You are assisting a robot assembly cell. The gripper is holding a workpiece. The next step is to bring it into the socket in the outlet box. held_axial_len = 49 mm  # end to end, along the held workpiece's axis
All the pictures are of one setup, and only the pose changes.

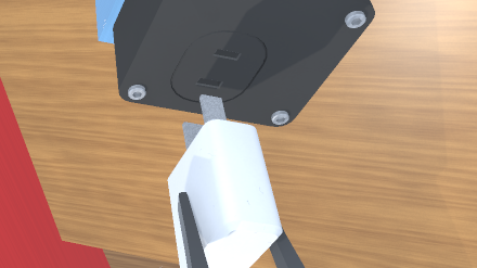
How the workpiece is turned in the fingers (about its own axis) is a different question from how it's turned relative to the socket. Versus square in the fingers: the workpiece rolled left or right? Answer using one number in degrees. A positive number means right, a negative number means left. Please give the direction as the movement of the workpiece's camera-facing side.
+16
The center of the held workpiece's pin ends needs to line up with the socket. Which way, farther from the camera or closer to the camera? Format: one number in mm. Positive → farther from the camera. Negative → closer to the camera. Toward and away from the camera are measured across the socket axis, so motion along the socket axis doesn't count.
-5
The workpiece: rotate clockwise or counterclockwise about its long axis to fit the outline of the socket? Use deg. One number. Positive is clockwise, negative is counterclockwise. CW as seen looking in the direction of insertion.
0
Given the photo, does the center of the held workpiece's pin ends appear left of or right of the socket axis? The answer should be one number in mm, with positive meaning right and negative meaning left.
-7
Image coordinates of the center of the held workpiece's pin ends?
[201, 110]
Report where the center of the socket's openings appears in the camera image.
[218, 69]

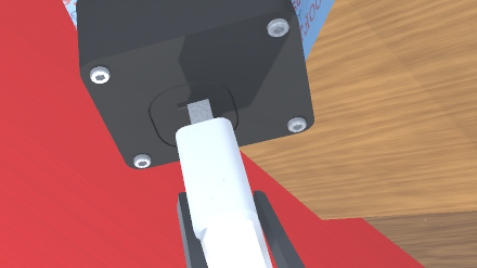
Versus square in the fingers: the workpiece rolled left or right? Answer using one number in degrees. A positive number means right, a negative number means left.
-20
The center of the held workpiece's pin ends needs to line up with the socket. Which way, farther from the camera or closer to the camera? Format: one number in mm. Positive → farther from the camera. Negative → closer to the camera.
0
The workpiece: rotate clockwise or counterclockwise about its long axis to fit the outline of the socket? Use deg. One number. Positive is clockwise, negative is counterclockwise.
0
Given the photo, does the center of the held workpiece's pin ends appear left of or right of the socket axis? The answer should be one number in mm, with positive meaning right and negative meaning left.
+2
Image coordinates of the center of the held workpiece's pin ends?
[202, 117]
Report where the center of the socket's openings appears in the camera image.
[194, 116]

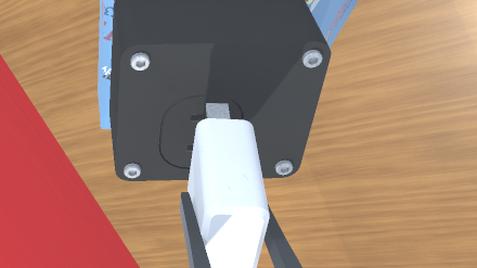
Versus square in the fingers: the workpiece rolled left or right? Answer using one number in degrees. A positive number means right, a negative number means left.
0
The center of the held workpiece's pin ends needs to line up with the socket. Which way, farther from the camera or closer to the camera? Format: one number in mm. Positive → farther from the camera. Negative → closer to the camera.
+7
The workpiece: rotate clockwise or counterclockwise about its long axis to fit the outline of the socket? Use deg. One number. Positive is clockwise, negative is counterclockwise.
0
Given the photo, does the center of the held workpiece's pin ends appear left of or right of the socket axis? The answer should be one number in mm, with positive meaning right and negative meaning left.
+5
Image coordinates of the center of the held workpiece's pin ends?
[214, 120]
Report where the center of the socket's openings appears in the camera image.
[200, 133]

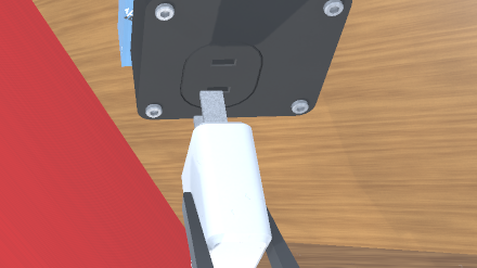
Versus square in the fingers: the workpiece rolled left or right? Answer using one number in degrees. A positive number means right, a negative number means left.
0
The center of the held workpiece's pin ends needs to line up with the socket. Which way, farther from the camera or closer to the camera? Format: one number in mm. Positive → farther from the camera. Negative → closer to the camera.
+11
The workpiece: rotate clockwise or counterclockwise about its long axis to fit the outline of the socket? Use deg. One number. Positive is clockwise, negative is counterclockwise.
-1
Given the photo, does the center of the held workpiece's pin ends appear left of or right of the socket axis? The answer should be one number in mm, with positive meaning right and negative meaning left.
-6
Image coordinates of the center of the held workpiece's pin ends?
[207, 104]
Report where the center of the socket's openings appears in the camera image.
[220, 76]

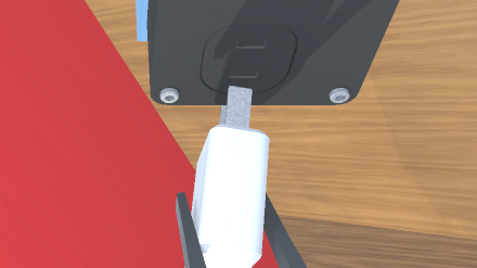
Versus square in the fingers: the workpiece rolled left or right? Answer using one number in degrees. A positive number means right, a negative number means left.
-2
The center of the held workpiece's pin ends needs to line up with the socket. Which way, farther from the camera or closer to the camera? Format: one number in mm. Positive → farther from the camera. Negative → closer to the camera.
-11
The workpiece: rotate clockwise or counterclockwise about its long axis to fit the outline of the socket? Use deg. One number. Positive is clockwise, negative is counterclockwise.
-2
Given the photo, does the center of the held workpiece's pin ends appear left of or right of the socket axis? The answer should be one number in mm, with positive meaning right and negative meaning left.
-5
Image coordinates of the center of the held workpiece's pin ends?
[236, 97]
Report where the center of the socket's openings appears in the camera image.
[247, 60]

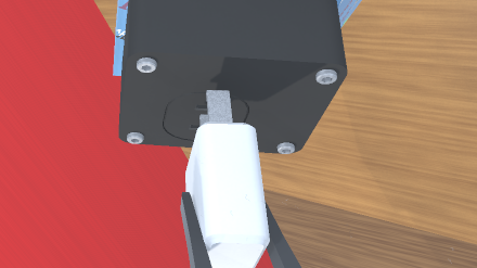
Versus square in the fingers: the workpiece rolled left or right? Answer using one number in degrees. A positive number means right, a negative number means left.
0
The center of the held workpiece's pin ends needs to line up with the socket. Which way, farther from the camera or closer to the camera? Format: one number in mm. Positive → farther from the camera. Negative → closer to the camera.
+13
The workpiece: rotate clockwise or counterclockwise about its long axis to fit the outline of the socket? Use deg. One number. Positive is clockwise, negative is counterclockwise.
0
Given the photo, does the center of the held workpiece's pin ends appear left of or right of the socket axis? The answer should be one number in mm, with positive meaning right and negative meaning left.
+3
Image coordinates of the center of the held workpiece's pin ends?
[213, 103]
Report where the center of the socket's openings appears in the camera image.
[204, 118]

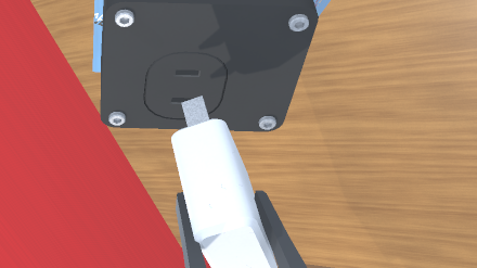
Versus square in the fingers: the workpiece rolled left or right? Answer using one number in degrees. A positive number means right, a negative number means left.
-23
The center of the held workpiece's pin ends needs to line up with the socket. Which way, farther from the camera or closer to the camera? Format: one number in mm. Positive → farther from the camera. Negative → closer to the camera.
+3
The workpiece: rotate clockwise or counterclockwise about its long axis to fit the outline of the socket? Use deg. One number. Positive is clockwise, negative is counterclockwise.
+23
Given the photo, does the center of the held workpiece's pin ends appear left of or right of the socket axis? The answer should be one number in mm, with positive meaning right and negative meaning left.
+3
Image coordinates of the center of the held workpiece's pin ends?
[198, 112]
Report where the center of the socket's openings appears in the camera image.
[184, 87]

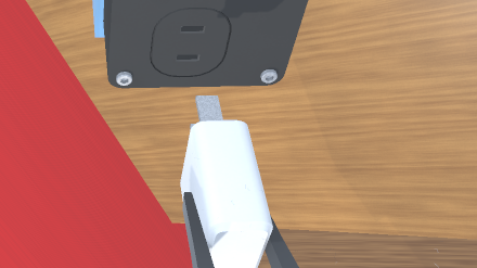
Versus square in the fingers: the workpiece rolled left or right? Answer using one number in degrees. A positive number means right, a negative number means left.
0
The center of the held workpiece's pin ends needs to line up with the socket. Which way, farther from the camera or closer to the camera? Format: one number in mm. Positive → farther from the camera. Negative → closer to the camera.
0
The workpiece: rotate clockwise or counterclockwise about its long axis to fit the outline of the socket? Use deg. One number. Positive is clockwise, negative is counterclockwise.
0
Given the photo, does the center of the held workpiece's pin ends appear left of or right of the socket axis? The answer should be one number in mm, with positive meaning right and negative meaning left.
0
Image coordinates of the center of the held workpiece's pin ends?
[203, 110]
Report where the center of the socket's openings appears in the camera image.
[190, 44]
